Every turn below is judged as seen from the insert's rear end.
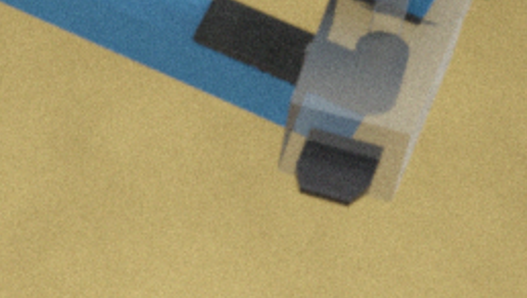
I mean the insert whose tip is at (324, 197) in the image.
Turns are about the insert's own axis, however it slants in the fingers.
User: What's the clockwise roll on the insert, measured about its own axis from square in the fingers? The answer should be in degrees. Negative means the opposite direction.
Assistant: 11
